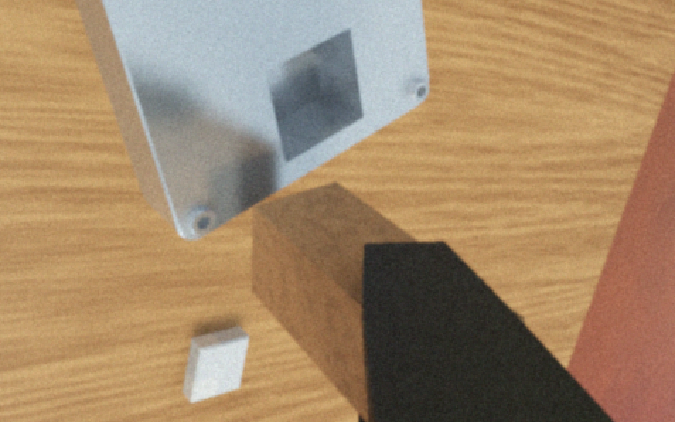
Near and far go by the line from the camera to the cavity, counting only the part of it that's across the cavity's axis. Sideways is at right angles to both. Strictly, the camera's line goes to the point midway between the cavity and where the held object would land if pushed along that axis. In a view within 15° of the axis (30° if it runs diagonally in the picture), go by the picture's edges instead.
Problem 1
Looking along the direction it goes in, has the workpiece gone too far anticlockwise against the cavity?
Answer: No
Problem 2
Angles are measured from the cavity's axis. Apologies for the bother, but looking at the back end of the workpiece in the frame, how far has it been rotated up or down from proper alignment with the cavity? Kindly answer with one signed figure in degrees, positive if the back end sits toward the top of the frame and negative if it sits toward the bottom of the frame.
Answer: -3°
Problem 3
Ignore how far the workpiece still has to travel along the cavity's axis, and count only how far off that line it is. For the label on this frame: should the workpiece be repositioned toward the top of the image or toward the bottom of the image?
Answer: Top
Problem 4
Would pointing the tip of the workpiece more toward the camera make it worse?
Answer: No
